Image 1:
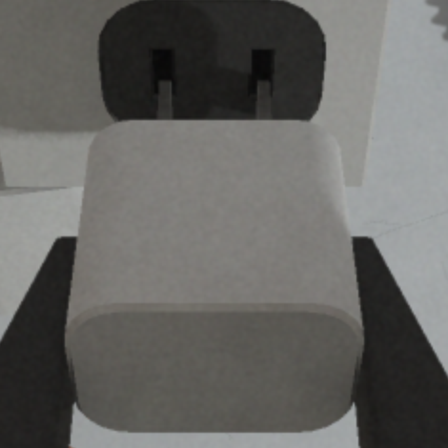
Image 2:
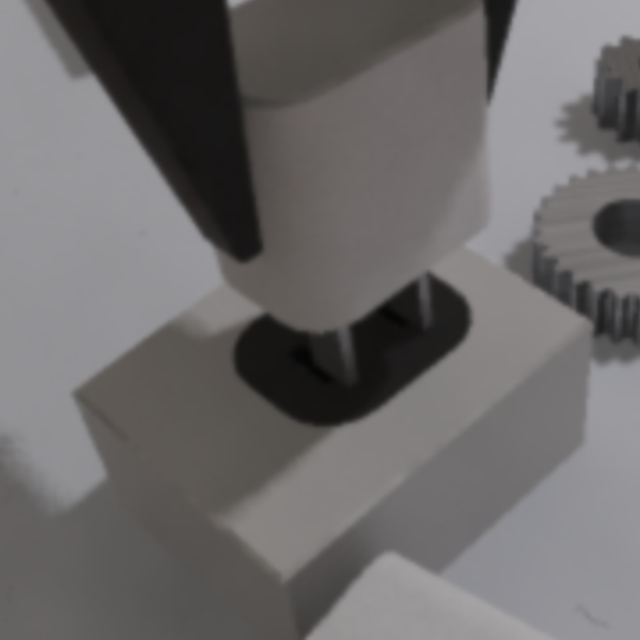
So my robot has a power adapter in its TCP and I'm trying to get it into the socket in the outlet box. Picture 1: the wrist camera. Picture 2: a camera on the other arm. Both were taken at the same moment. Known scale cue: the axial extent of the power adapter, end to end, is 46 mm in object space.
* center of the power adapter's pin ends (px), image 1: (214, 98)
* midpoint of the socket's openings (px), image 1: (212, 74)
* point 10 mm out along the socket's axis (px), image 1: (211, 125)
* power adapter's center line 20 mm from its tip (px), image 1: (214, 202)
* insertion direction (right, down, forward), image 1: [0.00, -0.74, 0.68]
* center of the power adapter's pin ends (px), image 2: (374, 345)
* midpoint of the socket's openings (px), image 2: (352, 333)
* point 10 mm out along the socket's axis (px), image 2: (343, 275)
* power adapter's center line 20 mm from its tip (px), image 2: (354, 219)
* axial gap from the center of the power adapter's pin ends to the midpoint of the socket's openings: 0 mm
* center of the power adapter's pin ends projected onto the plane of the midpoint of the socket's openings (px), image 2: (374, 346)
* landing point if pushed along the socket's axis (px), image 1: (214, 97)

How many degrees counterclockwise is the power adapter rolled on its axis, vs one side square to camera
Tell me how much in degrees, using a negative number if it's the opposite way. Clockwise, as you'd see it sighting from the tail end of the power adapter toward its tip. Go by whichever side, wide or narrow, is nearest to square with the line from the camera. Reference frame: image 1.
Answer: 0

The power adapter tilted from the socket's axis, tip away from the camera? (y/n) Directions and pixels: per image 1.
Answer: yes

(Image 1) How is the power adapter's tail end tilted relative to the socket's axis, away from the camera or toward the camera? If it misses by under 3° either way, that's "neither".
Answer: neither

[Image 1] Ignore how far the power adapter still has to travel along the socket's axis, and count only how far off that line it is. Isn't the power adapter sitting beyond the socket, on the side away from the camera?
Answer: Yes
